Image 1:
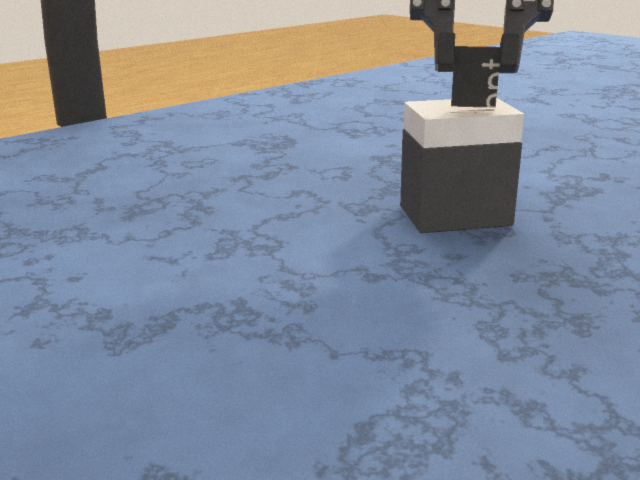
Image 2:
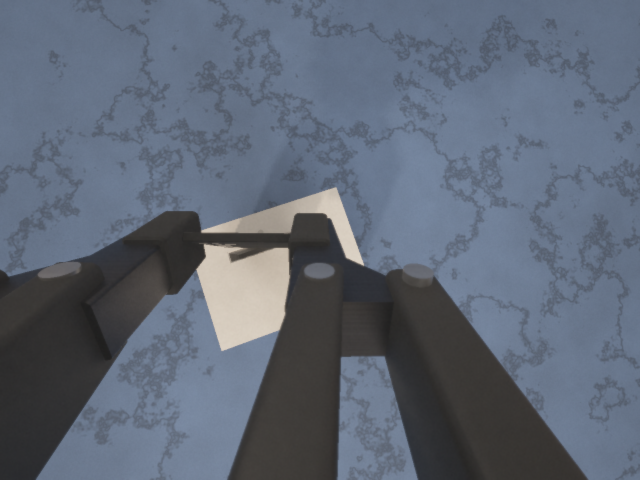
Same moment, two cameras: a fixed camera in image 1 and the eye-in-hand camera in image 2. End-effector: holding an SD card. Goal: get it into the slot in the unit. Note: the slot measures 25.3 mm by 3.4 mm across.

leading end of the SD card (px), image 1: x=473, y=106
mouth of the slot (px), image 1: x=472, y=110
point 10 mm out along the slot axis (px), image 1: x=474, y=92
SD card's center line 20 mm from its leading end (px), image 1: x=476, y=69
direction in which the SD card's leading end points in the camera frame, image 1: [0.00, 0.93, 0.38]
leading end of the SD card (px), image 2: x=263, y=244
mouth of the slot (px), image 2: x=265, y=245
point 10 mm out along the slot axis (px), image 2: x=259, y=242
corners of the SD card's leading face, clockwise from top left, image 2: x=228, y=241, x=299, y=242, x=299, y=248, x=228, y=247
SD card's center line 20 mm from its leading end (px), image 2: x=249, y=240
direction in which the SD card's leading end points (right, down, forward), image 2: [-0.06, 0.06, 1.00]
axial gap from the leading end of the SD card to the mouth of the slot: 2.2 mm
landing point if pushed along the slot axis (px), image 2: x=265, y=245
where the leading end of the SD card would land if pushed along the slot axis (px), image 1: x=472, y=110

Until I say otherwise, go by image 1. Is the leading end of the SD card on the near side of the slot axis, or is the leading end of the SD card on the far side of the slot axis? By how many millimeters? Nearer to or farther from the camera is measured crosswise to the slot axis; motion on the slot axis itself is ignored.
0.0 mm

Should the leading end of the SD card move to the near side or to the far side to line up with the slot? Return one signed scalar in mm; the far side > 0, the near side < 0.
0.0

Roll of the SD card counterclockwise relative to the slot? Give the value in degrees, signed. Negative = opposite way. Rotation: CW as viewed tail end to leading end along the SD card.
-19

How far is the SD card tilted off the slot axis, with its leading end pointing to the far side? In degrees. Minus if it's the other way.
-2

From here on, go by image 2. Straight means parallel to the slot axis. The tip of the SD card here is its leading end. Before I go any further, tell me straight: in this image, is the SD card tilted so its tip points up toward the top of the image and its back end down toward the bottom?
Yes

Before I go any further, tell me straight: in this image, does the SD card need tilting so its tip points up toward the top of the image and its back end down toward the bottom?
No
